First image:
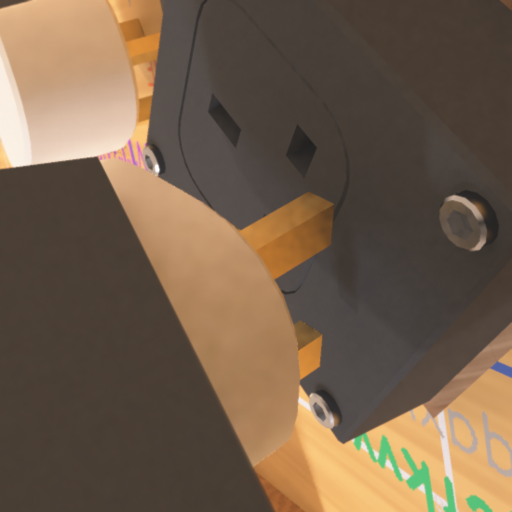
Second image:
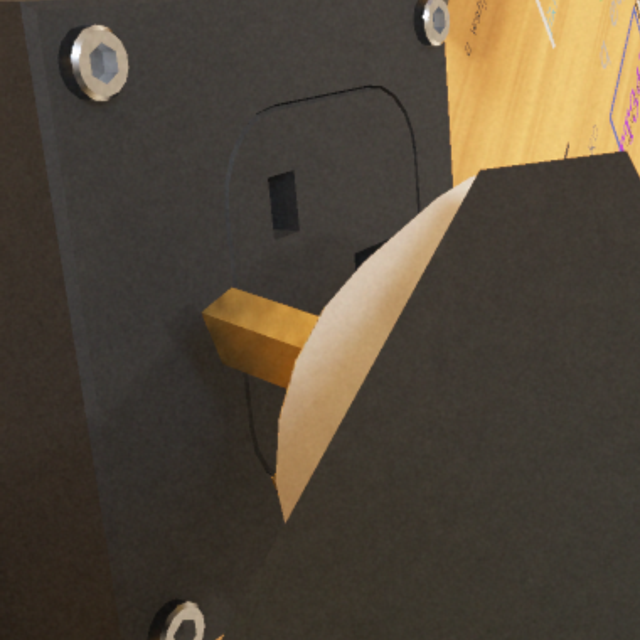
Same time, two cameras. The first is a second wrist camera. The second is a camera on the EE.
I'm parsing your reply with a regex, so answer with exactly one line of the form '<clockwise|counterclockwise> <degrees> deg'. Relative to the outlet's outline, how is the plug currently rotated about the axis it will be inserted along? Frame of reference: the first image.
counterclockwise 22 deg
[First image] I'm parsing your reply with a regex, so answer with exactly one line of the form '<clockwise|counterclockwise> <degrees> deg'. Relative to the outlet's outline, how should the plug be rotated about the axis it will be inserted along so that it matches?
clockwise 22 deg
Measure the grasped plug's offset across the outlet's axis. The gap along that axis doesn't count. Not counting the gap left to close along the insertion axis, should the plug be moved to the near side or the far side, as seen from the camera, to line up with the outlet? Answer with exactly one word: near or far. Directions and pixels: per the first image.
far
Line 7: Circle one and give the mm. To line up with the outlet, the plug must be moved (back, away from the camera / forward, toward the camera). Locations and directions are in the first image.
Back, away from the camera, 10.3 mm
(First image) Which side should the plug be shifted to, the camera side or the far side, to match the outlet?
The far side, 10.3 mm.
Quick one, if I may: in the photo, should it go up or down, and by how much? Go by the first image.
Up, 14.6 mm
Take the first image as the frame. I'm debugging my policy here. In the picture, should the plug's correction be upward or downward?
Upward
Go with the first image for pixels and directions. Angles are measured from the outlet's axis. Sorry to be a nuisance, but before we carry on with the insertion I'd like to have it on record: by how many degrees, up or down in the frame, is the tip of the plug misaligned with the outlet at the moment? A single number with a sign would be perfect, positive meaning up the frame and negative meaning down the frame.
+5°
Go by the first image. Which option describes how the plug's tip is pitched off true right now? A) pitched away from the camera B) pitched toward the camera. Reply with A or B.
A
